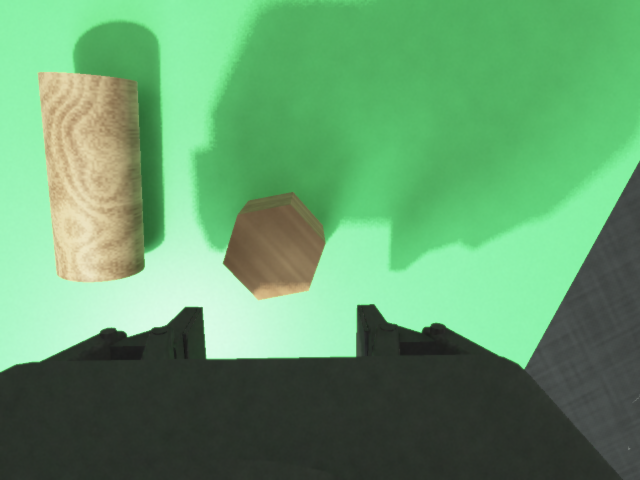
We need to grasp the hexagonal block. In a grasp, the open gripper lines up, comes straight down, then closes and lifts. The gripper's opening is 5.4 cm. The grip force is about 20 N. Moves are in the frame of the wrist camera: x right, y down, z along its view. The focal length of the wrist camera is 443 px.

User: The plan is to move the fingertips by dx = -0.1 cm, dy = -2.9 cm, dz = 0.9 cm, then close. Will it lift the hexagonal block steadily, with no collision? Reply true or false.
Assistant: true

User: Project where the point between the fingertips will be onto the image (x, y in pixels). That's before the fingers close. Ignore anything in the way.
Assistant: (280, 251)

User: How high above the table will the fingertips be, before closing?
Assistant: 2.4 cm

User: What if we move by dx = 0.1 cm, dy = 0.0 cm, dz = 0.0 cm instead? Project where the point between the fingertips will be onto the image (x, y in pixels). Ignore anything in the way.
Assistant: (284, 333)

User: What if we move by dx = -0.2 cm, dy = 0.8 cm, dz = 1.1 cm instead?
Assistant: (278, 347)

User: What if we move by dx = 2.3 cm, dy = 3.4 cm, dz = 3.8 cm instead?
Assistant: (339, 390)

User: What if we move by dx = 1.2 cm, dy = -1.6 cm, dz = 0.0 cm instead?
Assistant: (315, 287)

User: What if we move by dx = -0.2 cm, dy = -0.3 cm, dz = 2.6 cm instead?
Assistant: (282, 312)
